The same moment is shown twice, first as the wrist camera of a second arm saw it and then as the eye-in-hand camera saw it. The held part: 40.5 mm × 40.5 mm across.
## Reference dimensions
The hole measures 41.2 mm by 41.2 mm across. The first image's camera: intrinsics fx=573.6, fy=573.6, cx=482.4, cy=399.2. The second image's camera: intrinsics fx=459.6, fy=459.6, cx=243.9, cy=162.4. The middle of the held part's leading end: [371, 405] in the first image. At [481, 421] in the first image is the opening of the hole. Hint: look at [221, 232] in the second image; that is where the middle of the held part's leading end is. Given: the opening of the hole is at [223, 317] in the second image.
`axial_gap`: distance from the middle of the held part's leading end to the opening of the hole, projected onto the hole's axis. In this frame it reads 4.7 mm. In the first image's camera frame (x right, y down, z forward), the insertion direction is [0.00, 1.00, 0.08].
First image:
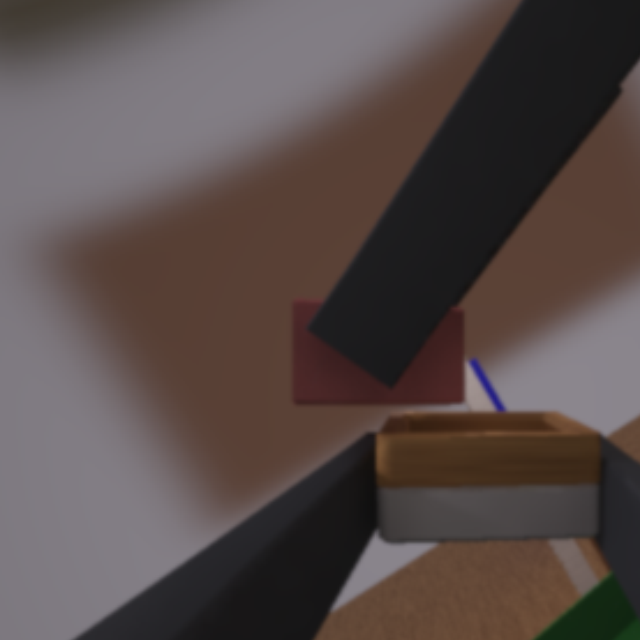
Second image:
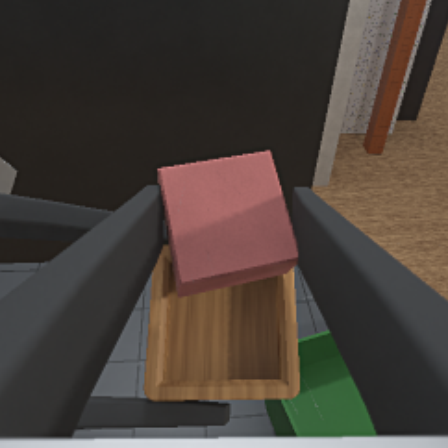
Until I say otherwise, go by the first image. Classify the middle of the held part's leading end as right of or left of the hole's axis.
left
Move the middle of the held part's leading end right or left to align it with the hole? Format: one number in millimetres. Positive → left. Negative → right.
-30.0
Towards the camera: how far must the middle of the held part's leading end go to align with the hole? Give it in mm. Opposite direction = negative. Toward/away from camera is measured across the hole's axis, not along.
-0.7
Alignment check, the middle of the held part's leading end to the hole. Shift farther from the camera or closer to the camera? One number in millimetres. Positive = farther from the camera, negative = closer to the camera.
+0.7
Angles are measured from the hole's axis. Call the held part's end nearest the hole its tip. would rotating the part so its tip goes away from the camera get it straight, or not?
yes
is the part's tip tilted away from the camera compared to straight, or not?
no
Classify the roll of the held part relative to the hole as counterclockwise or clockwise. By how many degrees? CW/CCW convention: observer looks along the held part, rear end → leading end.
counterclockwise, 13°
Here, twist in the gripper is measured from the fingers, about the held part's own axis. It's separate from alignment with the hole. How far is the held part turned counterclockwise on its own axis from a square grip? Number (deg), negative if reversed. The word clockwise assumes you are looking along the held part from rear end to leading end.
+14
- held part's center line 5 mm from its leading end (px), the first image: [371, 386]
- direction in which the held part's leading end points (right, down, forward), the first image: [0.00, 1.00, -0.01]
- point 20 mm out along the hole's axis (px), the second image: [223, 309]
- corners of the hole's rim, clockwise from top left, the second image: [169, 260], [277, 260], [282, 379], [161, 380]
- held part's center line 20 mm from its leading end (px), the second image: [227, 216]
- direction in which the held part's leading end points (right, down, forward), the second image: [-0.14, 0.42, 0.90]
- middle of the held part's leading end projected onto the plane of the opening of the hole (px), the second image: [221, 236]
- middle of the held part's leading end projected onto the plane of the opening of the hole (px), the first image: [371, 422]
